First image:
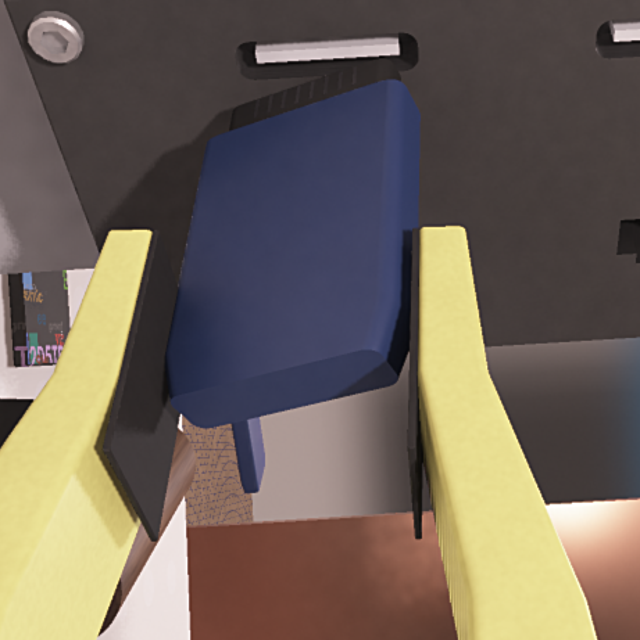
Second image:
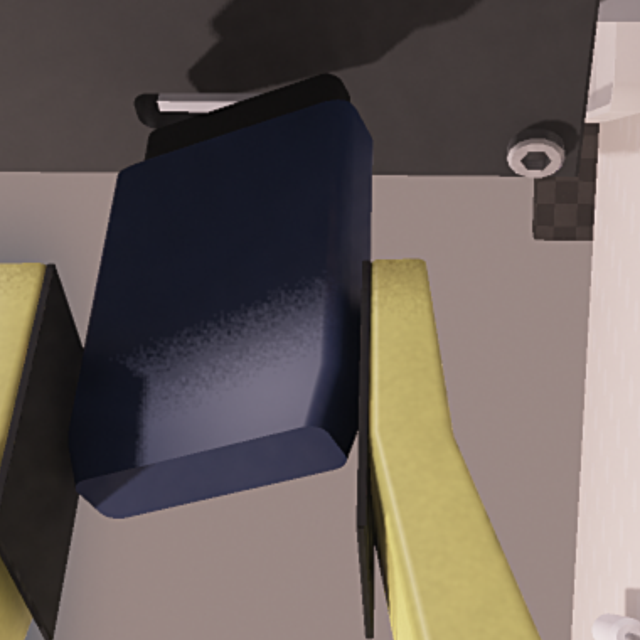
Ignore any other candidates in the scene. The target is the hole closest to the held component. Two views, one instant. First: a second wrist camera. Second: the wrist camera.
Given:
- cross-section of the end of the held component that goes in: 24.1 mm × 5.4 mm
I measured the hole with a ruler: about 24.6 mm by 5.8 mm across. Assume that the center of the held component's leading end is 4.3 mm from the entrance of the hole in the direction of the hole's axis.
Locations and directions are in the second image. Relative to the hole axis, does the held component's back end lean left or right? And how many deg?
1.4° right

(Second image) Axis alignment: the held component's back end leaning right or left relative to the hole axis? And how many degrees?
1.4° right

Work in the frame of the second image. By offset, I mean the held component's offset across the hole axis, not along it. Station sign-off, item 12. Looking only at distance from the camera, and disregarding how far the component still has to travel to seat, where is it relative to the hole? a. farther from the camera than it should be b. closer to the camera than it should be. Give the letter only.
b

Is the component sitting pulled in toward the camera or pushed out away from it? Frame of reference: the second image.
Pulled in toward the camera, 3.7 mm.

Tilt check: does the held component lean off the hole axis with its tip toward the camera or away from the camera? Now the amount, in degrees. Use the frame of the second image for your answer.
6.2° away

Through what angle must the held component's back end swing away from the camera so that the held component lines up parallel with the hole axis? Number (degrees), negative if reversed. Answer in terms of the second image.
6.2

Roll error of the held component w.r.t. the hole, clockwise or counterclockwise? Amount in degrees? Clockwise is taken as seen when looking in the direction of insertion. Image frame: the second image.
19.8° counterclockwise

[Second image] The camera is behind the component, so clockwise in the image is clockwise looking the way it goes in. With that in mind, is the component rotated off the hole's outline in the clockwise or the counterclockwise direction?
It's rotated off in the counterclockwise direction.

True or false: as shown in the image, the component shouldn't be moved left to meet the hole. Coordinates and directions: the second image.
False

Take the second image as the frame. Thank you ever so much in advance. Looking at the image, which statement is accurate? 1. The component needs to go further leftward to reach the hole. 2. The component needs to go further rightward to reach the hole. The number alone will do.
1

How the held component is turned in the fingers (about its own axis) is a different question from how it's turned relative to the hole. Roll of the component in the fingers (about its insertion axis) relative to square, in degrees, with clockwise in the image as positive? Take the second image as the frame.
-21.0°
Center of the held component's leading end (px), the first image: [315, 96]
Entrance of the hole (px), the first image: [327, 56]
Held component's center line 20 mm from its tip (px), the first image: [303, 202]
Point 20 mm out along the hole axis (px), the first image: [322, 145]
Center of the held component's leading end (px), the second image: [247, 118]
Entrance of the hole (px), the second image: [239, 111]
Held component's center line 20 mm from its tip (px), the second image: [233, 247]
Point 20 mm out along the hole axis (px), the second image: [219, 247]
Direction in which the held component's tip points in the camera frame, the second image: [0.00, -0.80, 0.60]
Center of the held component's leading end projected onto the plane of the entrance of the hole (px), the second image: [251, 91]
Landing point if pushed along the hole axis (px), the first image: [316, 78]

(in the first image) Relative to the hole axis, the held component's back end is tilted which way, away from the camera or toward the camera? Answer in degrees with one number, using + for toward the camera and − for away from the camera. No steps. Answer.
-6.1

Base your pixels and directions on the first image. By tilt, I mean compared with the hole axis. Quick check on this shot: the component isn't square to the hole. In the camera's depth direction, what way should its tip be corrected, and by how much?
Away from the camera, 6.1°
